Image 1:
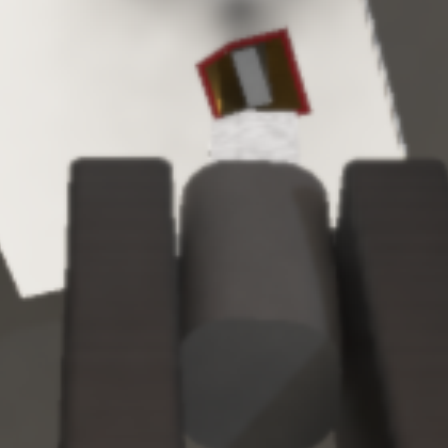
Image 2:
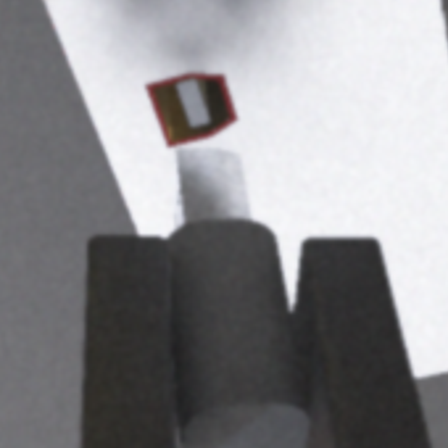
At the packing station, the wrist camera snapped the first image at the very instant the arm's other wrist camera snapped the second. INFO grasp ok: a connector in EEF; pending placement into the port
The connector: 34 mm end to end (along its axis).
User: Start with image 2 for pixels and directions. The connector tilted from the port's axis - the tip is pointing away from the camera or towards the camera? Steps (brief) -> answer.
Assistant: If it were straight, the connector would be seen about 39° from end-on
It's seen about 46° from end-on
Its tail end leans 46 - 39 = 7° away from the camera, so its tip points towards the camera
Answer: Towards
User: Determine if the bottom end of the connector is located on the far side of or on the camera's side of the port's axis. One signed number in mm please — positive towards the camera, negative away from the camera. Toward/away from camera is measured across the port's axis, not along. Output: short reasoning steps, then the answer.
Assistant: Image 2: tip at (205, 171), port at (193, 107)
Image 1: tip at (251, 150), port at (252, 82)
Let g be the gap along the axis, d the offset away from image 2's camera, and s the offset to the right in image 2
s ≈ 0.6 mm
In image 2 it looks 7.1 mm out along the axis: 0.59 g + 0.8 d = 7.1
In image 1 it looks 5.9 mm out along the axis: 0.55 g - 0.84 d = 5.9
Solving: g = 11.4 mm, d = 0.5 mm
Answer: -0.5
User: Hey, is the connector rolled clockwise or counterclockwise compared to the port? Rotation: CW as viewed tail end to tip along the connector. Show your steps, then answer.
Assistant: Across its tip, its midline runs from (172, 172) to (238, 170)
Matched to the port, that would run from (173, 179) to (237, 163)
So it's rolled about 18° clockwise
Answer: Clockwise
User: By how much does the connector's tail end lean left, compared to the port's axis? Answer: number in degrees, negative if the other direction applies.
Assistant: -2
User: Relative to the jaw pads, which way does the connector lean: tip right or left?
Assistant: Left
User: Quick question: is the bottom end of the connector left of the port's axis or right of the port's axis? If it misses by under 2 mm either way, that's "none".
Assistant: none
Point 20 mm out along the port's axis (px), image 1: (263, 213)
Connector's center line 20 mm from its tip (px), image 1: (254, 275)
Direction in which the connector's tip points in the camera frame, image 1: [0.07, -0.45, 0.89]
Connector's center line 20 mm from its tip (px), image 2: (226, 316)
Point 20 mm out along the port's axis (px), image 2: (205, 221)
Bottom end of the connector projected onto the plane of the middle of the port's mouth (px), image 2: (198, 109)
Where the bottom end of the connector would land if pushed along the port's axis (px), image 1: (245, 79)
